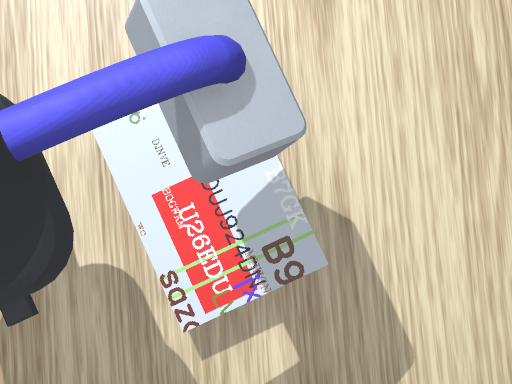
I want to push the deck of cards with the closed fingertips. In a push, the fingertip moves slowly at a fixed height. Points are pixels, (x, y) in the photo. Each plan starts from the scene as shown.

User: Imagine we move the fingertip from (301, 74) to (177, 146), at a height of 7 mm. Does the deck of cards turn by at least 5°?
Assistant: Yes

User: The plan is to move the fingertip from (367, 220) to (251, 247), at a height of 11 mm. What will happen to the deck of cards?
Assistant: It slides, and turns clockwise by about 20° (seen from above).

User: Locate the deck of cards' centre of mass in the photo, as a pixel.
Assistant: (210, 198)

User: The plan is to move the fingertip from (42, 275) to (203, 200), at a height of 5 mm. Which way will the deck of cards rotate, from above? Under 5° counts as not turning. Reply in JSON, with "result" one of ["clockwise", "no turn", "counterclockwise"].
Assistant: {"result": "no turn"}

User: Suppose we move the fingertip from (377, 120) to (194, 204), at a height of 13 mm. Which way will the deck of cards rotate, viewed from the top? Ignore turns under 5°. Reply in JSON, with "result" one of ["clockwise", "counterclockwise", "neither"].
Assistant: {"result": "neither"}

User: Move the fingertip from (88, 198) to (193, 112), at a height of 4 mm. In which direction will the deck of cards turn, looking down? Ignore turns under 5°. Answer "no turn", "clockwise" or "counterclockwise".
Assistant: clockwise

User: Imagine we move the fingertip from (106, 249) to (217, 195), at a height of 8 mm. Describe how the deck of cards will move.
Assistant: It slides along with almost no turn.

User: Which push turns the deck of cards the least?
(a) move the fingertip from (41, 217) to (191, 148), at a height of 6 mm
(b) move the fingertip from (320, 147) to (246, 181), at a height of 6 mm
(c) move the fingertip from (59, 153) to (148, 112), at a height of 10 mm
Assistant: (b)

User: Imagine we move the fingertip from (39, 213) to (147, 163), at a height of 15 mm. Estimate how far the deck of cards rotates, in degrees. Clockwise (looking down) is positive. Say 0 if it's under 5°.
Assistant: 13

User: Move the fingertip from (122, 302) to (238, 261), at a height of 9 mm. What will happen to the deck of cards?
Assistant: It slides, and turns counterclockwise by about 30° (seen from above).
